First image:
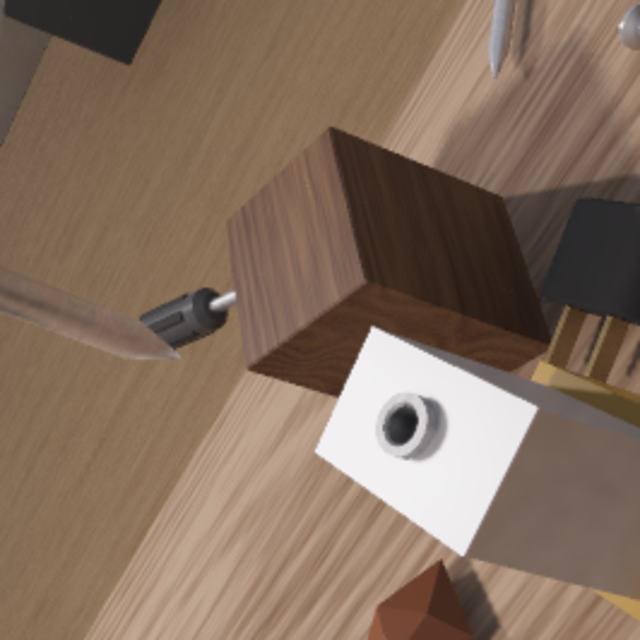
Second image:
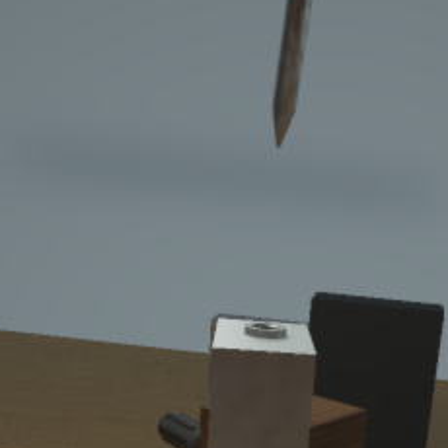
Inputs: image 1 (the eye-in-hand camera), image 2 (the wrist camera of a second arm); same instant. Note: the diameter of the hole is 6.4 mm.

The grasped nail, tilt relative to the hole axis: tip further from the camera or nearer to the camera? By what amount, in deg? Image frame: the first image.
Further, 4°

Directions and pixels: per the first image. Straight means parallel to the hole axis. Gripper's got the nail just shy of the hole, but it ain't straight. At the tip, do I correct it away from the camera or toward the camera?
Toward

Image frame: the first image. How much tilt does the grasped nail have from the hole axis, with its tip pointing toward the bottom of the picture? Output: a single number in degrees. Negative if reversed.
4

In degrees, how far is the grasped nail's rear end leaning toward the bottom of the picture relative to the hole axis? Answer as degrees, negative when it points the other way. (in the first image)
-4
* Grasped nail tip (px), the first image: [178, 357]
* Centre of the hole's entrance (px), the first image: [400, 424]
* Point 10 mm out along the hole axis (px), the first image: [352, 409]
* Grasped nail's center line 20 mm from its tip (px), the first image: [67, 314]
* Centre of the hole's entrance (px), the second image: [265, 326]
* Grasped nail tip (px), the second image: [278, 148]
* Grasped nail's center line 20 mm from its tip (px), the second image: [291, 56]
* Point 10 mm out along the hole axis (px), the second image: [268, 286]
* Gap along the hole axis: 42.9 mm
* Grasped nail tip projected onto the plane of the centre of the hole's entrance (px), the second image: [265, 326]
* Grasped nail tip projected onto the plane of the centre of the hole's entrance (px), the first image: [400, 423]

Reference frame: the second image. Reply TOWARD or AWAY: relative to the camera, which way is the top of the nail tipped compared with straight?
TOWARD

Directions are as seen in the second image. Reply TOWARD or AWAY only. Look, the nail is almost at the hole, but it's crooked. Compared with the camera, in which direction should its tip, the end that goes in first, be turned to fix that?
TOWARD
